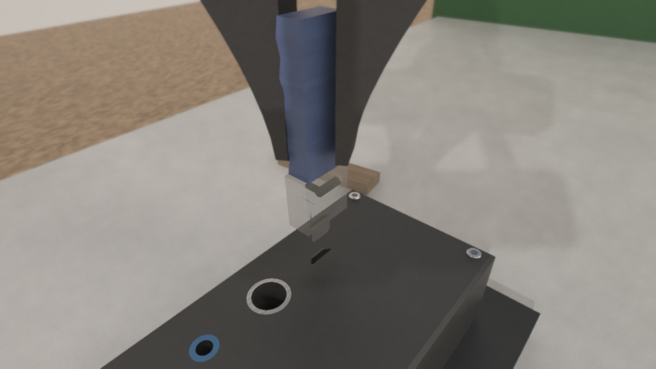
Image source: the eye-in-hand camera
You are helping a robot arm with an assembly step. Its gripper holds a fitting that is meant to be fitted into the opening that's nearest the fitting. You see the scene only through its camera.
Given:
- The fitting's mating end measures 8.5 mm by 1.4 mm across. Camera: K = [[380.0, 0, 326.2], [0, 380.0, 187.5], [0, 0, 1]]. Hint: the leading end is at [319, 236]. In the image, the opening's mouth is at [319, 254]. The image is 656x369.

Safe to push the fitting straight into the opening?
Yes. It's lined up and straight, so push it straight in.
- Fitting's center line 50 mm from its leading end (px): [313, 84]
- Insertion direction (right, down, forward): [0.02, 0.82, 0.57]
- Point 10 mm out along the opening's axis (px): [318, 232]
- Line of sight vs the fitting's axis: 48 deg
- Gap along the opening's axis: 8 mm
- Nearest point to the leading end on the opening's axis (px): [318, 236]
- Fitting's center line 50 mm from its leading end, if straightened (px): [313, 84]
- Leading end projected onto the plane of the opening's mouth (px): [320, 254]
